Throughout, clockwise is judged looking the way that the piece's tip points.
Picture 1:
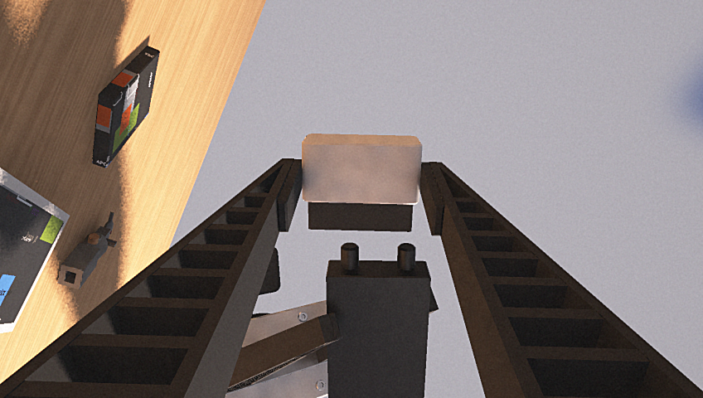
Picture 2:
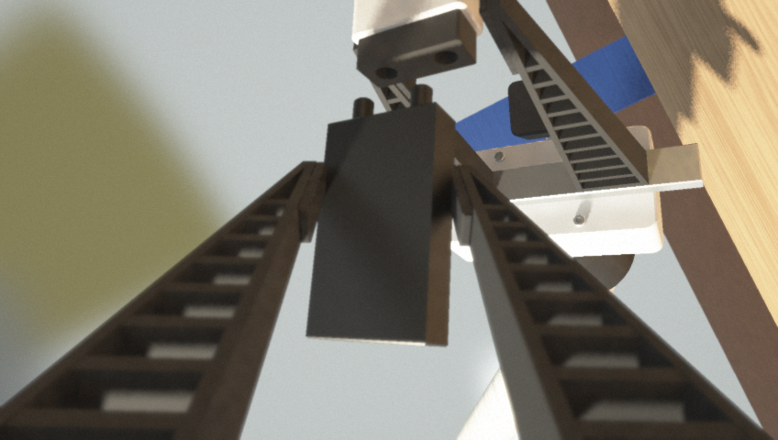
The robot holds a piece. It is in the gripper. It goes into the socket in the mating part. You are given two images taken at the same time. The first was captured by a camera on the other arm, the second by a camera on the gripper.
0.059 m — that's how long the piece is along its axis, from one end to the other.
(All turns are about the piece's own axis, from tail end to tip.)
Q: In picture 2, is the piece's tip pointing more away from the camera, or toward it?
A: away
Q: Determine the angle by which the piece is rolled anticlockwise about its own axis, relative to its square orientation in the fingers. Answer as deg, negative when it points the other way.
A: 31
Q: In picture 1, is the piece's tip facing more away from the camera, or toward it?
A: toward
